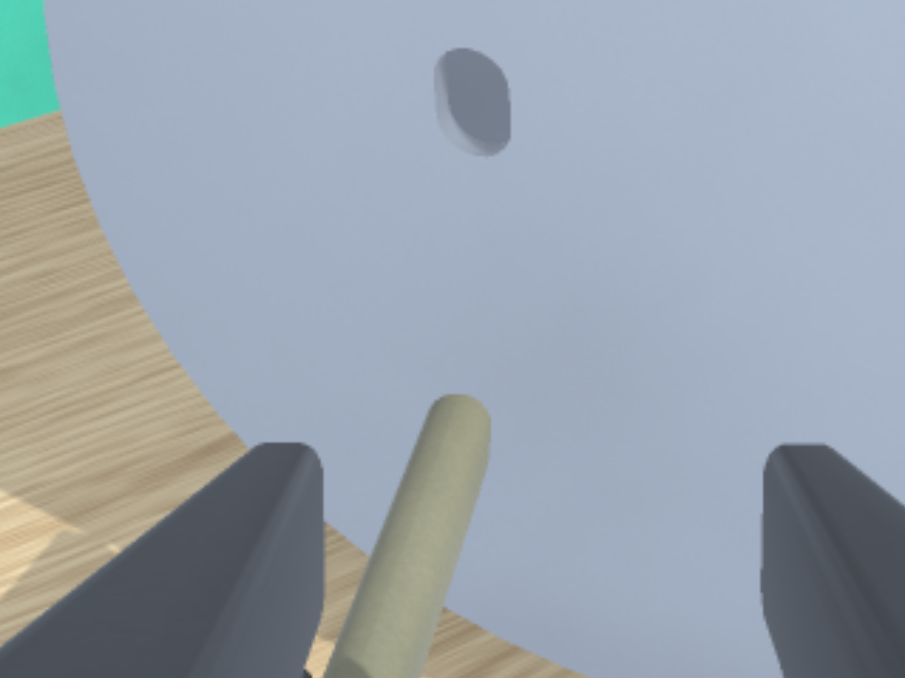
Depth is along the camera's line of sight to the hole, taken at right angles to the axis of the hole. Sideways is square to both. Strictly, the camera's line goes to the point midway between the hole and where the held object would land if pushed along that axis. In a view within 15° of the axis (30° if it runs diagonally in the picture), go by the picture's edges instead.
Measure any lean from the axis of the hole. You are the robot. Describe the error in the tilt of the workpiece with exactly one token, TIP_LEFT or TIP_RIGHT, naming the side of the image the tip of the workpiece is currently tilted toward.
TIP_LEFT
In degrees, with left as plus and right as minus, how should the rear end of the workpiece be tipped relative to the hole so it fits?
+6°
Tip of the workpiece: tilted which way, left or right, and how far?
6° to the left
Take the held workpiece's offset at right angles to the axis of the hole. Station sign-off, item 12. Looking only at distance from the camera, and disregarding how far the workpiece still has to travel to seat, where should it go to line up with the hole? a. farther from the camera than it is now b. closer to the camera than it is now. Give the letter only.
b
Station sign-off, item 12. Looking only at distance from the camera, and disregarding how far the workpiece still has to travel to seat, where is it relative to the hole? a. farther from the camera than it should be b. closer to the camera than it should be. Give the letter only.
a
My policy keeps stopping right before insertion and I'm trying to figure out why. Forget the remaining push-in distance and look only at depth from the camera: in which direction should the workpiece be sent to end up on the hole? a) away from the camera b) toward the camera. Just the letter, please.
b
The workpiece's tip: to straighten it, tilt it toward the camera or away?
Toward, by 20°.
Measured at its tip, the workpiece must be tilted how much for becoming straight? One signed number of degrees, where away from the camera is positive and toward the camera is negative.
-20°
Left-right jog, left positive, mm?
22.1 mm
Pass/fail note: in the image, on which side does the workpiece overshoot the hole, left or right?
Right
